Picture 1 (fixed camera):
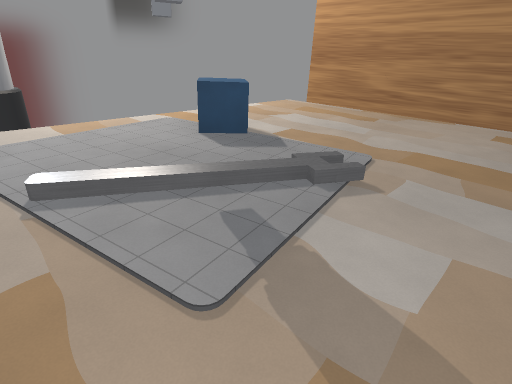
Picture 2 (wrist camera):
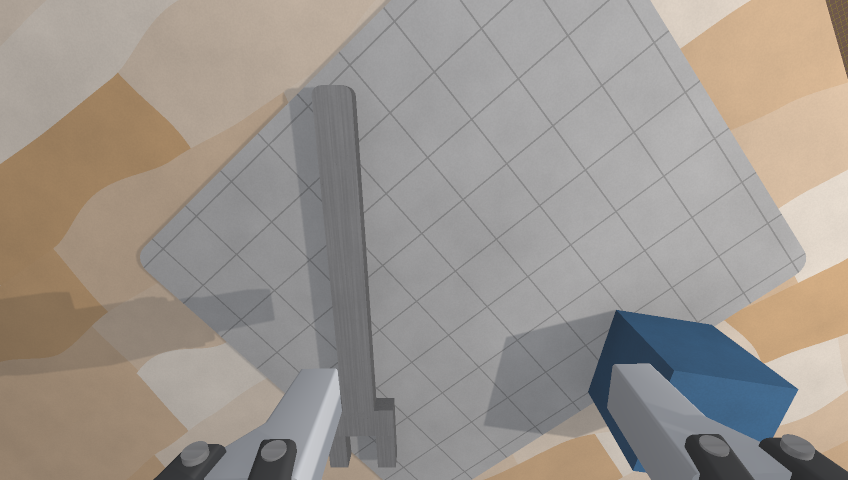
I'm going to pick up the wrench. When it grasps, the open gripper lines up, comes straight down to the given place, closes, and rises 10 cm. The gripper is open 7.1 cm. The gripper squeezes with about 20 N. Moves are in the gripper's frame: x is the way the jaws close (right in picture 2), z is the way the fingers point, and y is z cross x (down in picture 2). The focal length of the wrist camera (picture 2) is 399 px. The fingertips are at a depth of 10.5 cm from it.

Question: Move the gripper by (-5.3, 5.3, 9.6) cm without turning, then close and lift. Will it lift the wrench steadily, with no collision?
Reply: Yes.

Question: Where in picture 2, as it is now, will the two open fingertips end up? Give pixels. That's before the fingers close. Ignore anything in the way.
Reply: (289, 357) and (421, 354)
